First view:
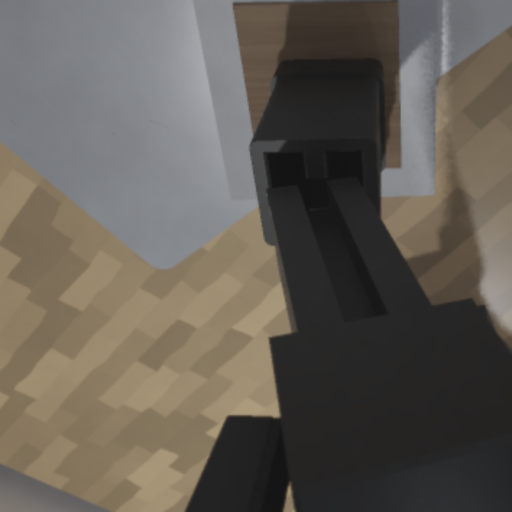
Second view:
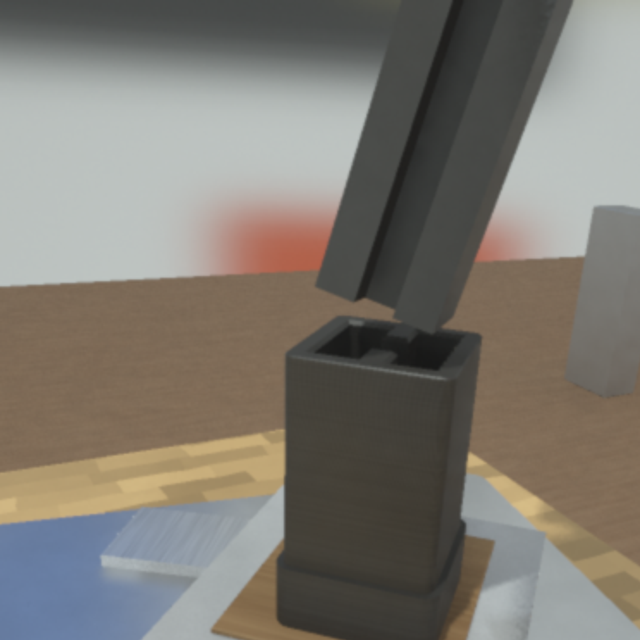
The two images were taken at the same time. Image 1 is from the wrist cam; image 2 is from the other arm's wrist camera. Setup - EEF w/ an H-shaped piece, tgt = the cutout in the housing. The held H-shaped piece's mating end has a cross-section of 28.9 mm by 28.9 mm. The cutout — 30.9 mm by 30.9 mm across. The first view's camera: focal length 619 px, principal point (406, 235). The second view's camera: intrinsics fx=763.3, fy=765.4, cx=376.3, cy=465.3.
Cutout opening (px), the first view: (318, 194)
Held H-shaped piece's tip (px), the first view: (316, 223)
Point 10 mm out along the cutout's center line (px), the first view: (315, 210)
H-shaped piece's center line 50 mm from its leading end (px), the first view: (345, 303)
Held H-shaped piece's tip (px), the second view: (388, 303)
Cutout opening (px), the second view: (389, 343)
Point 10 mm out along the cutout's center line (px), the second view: (392, 303)
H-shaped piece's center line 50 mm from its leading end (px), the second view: (464, 82)
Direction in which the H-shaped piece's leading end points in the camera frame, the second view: [-0.32, 0.87, 0.38]
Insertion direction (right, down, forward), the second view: [-0.06, 0.90, 0.43]
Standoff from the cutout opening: 1.11 cm
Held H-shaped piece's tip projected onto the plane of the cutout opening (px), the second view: (385, 347)
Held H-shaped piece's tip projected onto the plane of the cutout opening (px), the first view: (319, 206)
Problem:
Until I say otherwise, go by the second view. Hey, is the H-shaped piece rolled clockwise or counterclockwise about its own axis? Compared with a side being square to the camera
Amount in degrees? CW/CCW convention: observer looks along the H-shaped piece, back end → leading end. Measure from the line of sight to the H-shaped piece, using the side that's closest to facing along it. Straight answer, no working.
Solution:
Clockwise, 11°
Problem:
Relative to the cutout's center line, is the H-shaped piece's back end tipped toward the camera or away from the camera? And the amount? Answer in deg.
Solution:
Away, 2°
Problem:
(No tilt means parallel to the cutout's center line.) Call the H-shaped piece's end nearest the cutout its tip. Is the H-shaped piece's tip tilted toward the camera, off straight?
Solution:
Yes.
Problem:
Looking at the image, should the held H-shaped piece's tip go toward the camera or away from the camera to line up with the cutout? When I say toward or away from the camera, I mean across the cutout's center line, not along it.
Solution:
Away
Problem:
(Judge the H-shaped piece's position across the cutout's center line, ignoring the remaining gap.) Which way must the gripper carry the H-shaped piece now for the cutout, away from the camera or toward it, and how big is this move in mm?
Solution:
Away from the camera, 4.3 mm.
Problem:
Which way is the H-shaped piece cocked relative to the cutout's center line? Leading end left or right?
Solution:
Left
